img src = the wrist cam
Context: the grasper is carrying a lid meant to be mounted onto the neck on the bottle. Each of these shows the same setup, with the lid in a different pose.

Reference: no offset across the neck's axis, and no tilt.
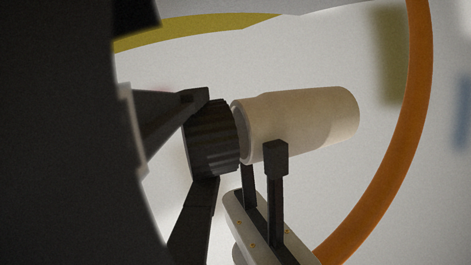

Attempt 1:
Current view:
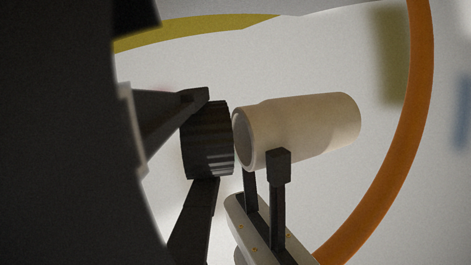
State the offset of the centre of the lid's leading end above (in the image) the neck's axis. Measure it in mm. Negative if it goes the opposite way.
3.6
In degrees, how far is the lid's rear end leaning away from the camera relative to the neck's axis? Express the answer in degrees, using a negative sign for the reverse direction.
6.0
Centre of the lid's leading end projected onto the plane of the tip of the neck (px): (240,134)
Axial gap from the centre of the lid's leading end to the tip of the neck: 10.0 mm

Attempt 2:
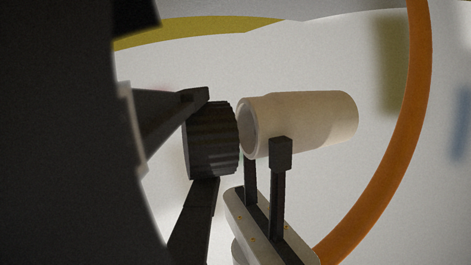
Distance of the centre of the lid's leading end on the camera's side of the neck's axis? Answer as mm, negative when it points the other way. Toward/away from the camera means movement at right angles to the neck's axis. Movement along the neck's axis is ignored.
5.4
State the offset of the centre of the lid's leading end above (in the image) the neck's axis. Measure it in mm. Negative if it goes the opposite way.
-4.2
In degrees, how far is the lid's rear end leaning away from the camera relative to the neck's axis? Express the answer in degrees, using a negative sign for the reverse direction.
-0.8
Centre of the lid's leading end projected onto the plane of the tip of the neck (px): (248,134)
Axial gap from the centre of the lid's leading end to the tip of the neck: 16.1 mm

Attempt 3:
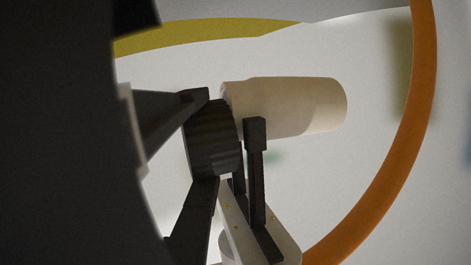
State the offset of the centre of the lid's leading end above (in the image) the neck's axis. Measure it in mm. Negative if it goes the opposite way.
-16.7
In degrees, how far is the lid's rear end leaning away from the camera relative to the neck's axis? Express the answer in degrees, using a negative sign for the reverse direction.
-3.5
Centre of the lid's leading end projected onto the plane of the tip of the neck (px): (231,134)
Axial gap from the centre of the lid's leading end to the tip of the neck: 3.1 mm

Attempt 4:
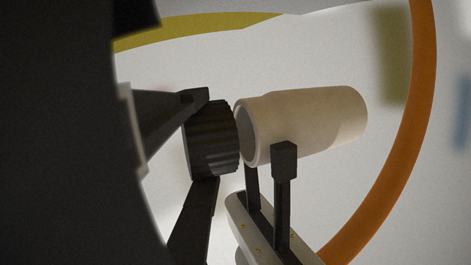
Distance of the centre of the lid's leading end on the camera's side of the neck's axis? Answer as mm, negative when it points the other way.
-7.9
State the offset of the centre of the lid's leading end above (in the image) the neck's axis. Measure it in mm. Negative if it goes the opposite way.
0.7
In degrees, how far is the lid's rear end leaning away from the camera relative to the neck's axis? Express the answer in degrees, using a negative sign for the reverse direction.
-0.7
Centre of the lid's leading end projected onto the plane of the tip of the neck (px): (239,133)
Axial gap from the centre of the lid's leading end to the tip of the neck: 9.3 mm

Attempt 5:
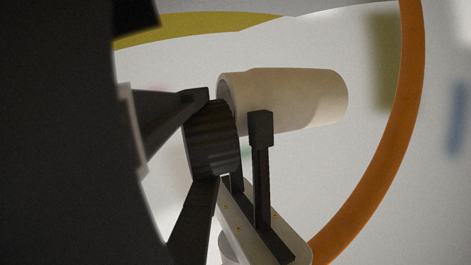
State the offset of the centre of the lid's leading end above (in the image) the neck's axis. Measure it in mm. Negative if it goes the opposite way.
-20.3
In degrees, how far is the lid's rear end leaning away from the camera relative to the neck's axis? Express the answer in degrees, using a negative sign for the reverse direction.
1.9
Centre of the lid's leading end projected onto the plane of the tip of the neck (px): (229,134)
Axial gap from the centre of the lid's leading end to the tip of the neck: 1.6 mm
